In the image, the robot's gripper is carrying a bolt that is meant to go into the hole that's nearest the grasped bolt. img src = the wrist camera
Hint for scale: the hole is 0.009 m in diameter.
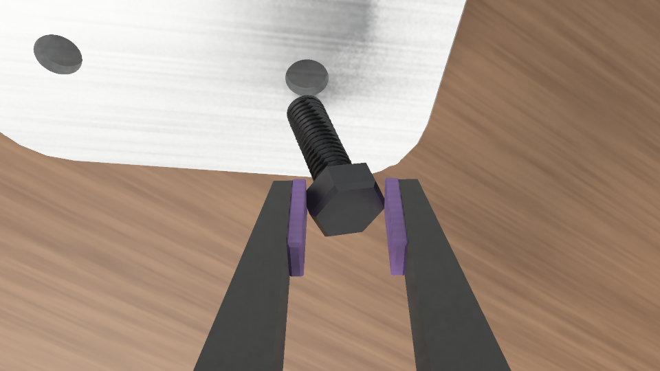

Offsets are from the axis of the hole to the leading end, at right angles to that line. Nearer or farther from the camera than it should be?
farther
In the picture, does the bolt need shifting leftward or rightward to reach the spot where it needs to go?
It needs shifting rightward.
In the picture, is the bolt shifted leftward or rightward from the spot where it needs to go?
It's shifted leftward.
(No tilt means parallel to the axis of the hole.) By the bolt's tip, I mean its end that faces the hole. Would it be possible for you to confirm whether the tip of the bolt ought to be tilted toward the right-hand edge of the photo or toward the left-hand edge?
It ought to be tilted toward the right-hand edge.
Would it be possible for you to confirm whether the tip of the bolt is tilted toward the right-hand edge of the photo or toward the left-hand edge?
It is tilted toward the left-hand edge.
